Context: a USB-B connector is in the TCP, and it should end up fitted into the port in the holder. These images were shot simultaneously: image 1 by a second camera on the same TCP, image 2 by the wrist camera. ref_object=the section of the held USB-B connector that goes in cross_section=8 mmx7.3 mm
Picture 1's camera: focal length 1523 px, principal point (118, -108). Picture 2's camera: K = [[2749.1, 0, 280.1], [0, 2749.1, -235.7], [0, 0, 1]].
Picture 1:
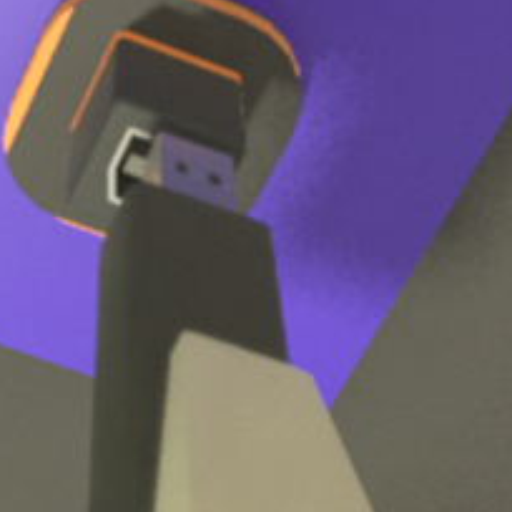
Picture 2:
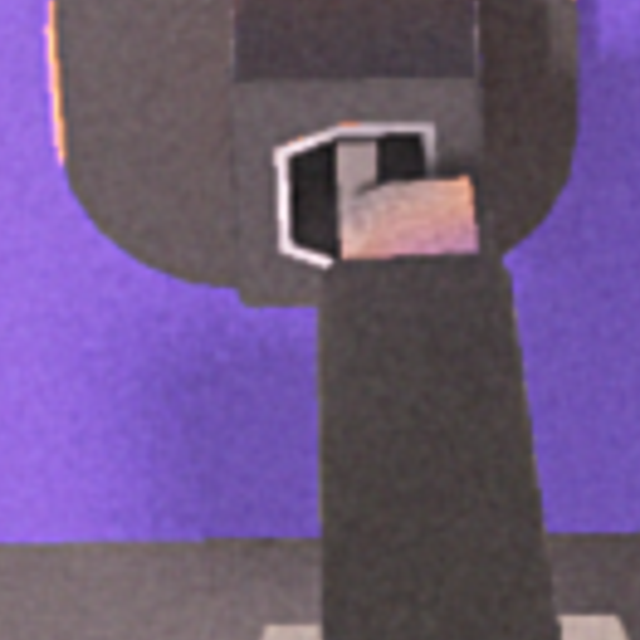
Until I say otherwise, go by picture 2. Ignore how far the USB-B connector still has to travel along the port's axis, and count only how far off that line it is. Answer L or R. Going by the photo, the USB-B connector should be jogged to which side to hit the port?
L

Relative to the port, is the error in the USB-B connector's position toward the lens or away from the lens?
Away from the lens
